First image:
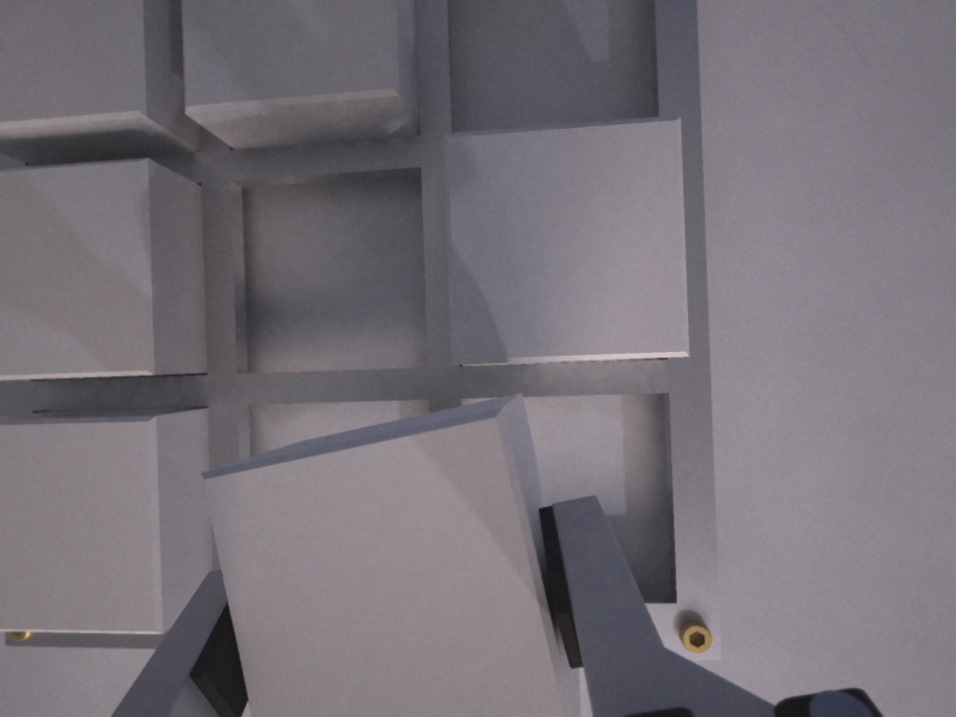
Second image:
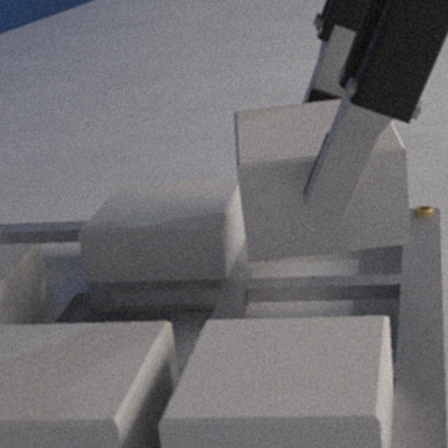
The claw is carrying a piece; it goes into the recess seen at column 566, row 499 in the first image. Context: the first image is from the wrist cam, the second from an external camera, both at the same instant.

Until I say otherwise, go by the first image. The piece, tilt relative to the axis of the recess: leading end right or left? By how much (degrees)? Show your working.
Leading end at (433, 533)
20 mm back along its center line: (399, 578)
If it were straight, that would be at (409, 577)
The difference has a component of 10.1 px left
At about 6.52 px/mm, that's 10.1 / 6.52 = 1.5 mm
Its tail end leans asin(1.5 / 20) = 4° that way, so its leading end points right
Answer: right, 4 deg
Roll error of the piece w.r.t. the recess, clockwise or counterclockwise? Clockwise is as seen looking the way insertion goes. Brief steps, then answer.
Across its leading end, its midline runs from (408, 422) to (458, 646)
Matched to the recess, that would run from (429, 420) to (437, 646)
So it's rolled about 11° counterclockwise
Answer: counterclockwise
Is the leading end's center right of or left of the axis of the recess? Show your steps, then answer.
Leading end at (433, 533), recess at (566, 499)
Gap along the axis ≈ 19.8 mm
Pushed straight in, it lands at (449, 504)
Its miss has a component of 116.0 px left
Scale that way ≈ 4.44 px/mm
Offset = 116.0 / 4.44 = 26.1 mm
Answer: left
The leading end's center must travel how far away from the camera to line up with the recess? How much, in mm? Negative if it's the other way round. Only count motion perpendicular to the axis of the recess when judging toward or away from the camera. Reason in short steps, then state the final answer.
The first image: leading end at (433, 533), recess at (566, 499)
The second image: leading end at (322, 220), recess at (332, 246)
Let g be the gap along the axis, d the offset away from the first image's camera, and s the offset to the right in the first image
s ≈ -26.1 mm
In the first image it looks 0.0 mm out along the axis: 0.27 g + 0.88 d + 0.39 s = 0.0
In the second image it looks 8.0 mm out along the axis: 0.92 g - 0.11 d + 0.37 s = 8.0
Solving: g = 19.8 mm, d = 5.5 mm
Answer: -5.5
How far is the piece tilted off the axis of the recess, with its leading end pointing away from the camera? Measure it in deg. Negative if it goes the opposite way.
-1
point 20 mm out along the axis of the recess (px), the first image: (575, 528)
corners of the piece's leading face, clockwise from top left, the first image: (307, 444), (517, 398), (571, 630), (353, 660)
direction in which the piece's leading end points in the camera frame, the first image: [0.17, 0.00, 0.98]
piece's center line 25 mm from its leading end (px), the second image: (315, 141)
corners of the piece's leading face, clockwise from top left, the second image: (247, 199), (383, 183), (407, 244), (252, 262)
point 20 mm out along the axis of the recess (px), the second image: (327, 189)
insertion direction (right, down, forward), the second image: [0.08, 0.94, 0.33]
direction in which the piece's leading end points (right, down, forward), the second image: [0.08, 0.91, 0.40]
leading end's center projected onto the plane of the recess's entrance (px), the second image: (327, 280)
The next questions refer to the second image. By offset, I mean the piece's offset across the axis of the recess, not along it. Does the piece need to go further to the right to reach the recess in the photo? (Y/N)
Y
